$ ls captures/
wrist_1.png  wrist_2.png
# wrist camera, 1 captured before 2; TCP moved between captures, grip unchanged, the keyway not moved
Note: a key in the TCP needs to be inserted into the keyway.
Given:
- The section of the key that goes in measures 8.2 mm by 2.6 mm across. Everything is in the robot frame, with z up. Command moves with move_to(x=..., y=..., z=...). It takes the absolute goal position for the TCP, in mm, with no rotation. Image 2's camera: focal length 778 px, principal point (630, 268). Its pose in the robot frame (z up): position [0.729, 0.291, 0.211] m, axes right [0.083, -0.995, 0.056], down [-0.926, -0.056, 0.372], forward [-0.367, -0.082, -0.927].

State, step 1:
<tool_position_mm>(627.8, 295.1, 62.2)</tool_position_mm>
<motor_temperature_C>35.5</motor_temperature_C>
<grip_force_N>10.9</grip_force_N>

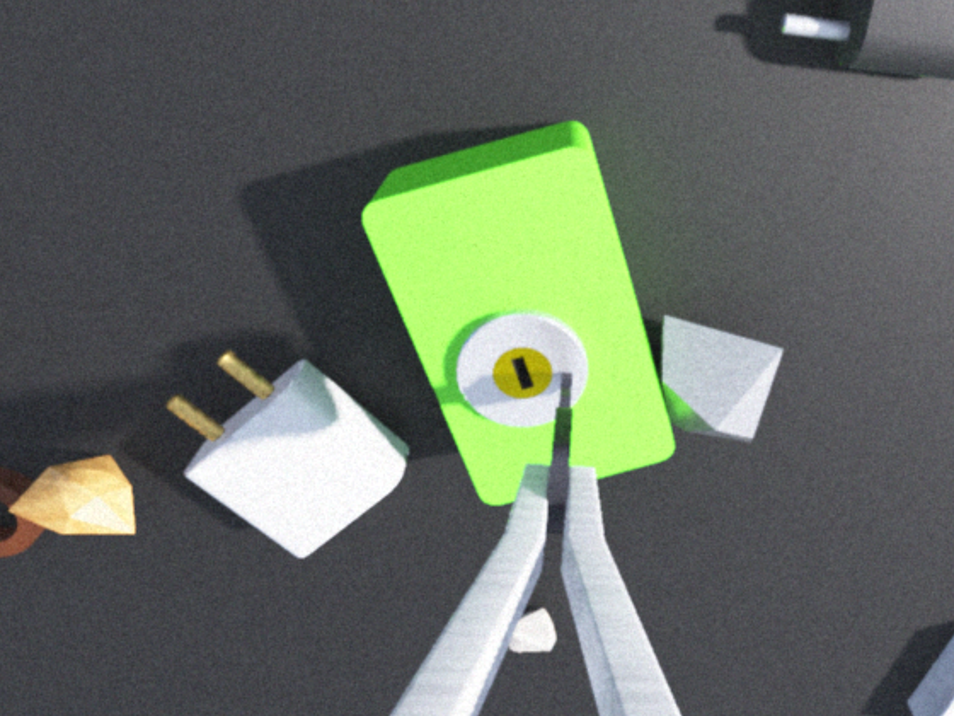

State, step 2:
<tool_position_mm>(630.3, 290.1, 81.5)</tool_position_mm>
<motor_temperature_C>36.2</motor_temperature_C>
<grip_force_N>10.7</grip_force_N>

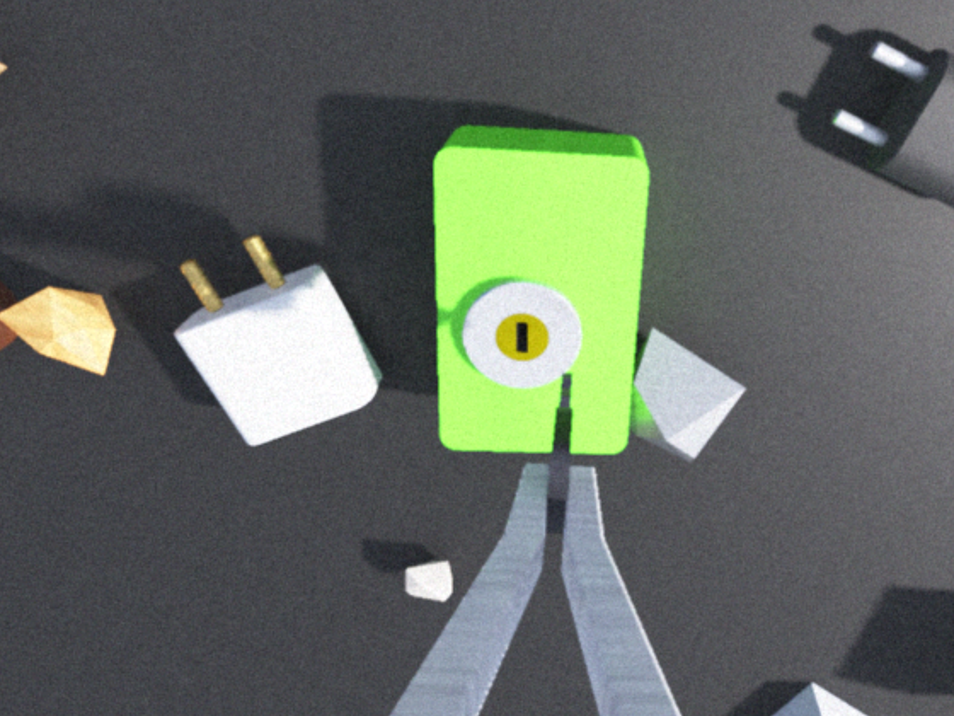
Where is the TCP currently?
(630.3, 290.1, 81.5)
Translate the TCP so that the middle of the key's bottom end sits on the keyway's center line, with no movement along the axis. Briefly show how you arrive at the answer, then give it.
Now at (630.3, 290.1, 81.5)
Move by (-0.1, 12.0, 0.0)
x: 630.3 - 0.1 = 630.2
y: 290.1 + 12.0 = 302.1
z: 81.5 + 0.0 = 81.5
Answer: move_to(x=630.2, y=302.1, z=81.5)
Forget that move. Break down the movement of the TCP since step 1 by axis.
(2.5, -5.0, 19.3)
